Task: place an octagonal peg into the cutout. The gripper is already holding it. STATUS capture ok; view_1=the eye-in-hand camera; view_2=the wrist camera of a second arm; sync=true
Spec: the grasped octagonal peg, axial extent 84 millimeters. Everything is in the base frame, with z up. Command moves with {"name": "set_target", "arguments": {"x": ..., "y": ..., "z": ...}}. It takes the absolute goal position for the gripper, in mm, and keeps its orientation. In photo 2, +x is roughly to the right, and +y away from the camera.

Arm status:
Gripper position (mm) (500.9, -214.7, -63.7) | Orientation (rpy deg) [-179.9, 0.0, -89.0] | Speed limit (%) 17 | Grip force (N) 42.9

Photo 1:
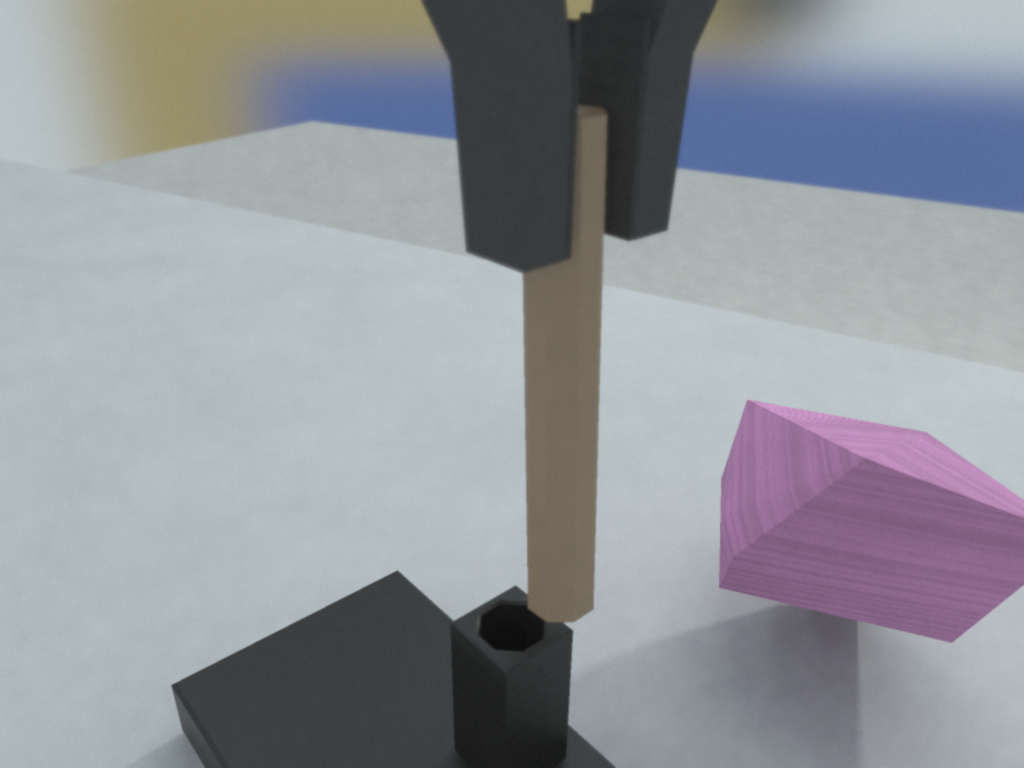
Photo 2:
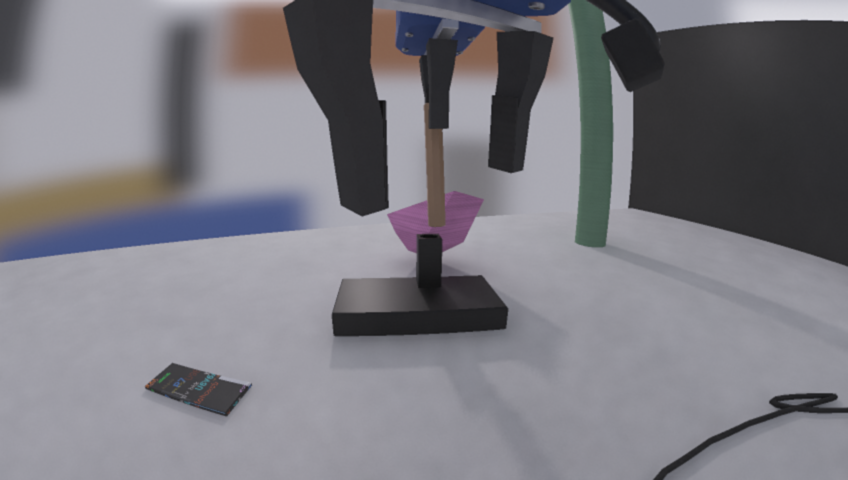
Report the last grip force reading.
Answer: 42.9 N
